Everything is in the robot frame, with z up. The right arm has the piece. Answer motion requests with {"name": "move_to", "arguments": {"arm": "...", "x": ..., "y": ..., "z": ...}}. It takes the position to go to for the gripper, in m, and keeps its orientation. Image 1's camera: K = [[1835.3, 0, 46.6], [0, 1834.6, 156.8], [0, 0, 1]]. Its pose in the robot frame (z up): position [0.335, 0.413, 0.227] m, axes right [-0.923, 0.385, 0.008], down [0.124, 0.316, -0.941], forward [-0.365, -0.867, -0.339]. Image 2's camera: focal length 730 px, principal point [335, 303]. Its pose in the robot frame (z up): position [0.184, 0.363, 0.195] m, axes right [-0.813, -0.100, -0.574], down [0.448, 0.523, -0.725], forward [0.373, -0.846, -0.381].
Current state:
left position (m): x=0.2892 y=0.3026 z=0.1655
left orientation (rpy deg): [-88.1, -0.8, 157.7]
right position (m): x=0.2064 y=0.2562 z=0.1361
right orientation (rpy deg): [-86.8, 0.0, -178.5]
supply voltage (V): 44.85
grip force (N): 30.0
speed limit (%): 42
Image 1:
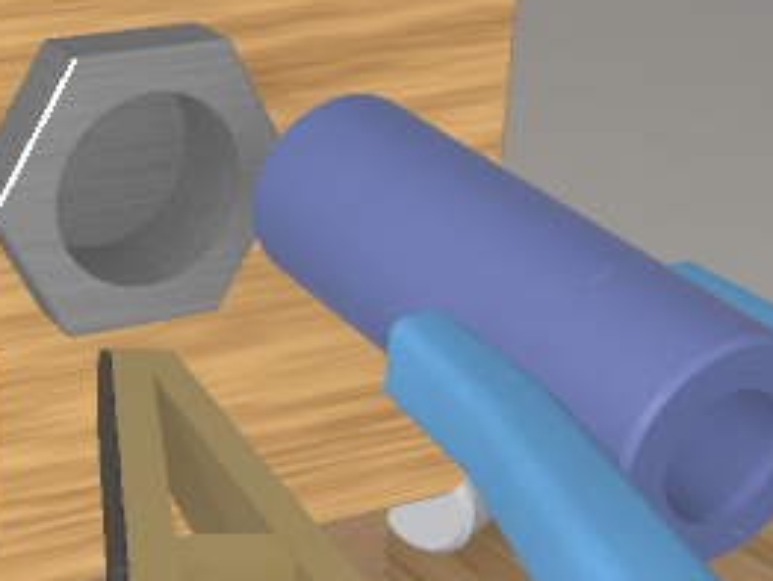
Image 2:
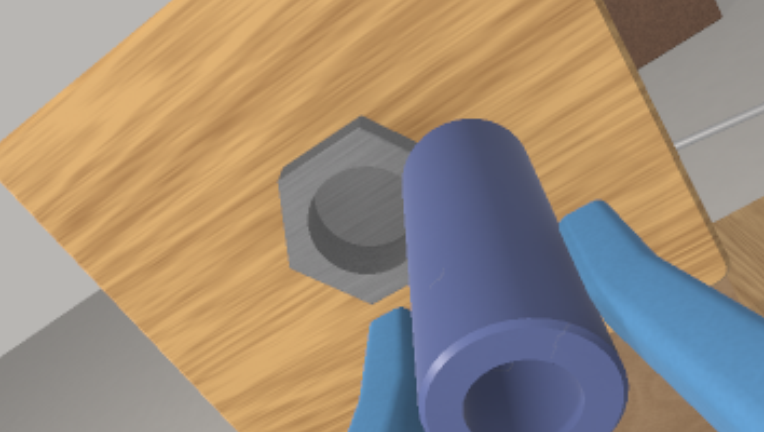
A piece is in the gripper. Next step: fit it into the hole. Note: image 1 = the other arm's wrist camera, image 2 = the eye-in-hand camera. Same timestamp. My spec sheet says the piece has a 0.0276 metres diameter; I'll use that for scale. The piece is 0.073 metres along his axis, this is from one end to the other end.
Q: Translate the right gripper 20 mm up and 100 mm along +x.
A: {"name": "move_to", "arguments": {"arm": "right", "x": 0.3064, "y": 0.2562, "z": 0.1561}}
